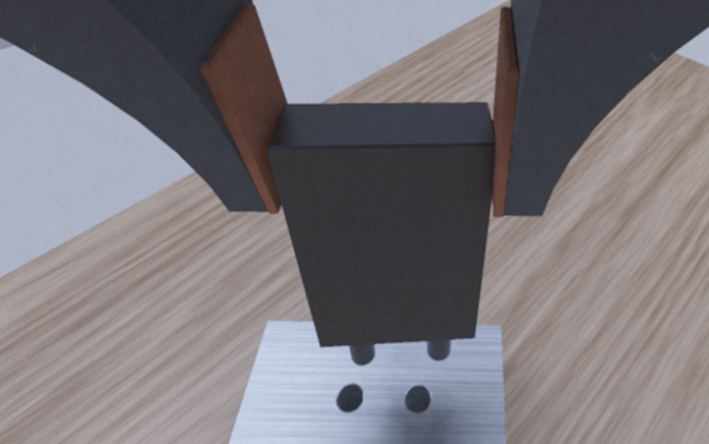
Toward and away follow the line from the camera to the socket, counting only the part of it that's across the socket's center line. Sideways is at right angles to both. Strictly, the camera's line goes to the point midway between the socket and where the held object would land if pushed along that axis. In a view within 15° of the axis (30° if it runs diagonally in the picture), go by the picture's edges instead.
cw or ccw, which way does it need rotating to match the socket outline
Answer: cw

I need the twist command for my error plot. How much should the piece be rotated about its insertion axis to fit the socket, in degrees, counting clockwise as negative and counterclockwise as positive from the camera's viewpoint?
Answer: -6°

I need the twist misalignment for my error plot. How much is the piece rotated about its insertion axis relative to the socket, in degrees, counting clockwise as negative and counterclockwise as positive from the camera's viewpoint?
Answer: 6°

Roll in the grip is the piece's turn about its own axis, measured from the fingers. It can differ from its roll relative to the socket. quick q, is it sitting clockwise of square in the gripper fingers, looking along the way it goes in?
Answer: no

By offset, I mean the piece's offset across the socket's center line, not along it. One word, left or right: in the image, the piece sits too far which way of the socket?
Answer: right

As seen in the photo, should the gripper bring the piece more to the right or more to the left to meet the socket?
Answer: It should bring it more to the left.

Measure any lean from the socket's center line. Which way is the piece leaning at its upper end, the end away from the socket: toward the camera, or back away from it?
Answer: Back away from it

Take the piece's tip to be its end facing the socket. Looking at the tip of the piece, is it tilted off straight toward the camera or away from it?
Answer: Toward

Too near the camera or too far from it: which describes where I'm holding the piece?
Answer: Too far from it.

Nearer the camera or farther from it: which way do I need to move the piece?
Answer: Nearer the camera.

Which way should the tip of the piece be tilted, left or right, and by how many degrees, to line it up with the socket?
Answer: Right, 5 degrees

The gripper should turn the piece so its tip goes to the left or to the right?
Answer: So the tip goes to the right.
